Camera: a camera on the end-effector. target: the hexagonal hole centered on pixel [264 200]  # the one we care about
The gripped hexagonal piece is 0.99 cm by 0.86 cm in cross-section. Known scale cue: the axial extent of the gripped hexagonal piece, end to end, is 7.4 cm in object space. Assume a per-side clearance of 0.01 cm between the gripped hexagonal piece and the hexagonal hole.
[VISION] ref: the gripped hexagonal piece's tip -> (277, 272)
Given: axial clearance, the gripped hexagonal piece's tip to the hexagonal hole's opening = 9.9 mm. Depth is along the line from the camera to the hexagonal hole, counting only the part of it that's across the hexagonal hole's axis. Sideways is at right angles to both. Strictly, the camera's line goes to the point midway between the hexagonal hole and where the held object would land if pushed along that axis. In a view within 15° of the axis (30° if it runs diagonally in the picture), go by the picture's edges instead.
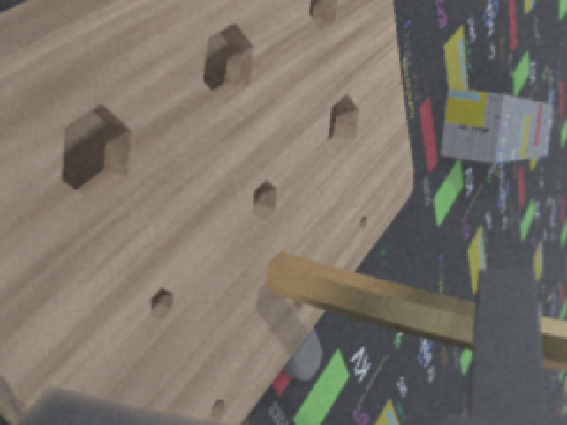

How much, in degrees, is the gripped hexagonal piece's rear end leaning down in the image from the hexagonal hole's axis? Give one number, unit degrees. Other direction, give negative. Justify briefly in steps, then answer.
Tip at (277, 272)
50 mm back along its center line: (492, 331)
If it were straight, that would be at (489, 328)
The difference has a component of 3.1 px down in the image
At about 5.0 px/mm, that's 3.1 / 5.0 = 0.6 mm
Its rear end leans asin(0.6 / 50) = 1° that way, so its tip points up in the image
Answer: 1
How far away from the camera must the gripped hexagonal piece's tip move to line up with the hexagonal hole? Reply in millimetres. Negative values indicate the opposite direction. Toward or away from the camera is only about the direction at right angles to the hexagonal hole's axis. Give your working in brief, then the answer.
Tip at (277, 272), hexagonal hole at (264, 200)
Gap along the axis ≈ 9.9 mm
Pushed straight in, it lands at (243, 261)
Its miss has a component of 5.3 px toward the camera
Scale that way ≈ 2.55 px/mm
Offset = 5.3 / 2.55 = 2.1 mm
Answer: 2.1
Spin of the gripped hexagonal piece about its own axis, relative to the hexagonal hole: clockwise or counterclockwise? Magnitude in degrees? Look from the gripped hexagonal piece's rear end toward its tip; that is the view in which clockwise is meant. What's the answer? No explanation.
clockwise, 12 degrees
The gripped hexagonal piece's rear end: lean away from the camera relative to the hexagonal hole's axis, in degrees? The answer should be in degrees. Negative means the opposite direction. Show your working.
If it were straight, the gripped hexagonal piece would be seen about 56° from end-on
It's seen about 60° from end-on
Its rear end leans 60 - 56 = 4° away from the camera, so its tip points toward the camera
Answer: 4
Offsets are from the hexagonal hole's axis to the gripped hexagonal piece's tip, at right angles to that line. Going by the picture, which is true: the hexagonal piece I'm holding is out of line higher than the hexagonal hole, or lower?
lower
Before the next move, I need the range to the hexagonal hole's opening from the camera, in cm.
15.2 cm
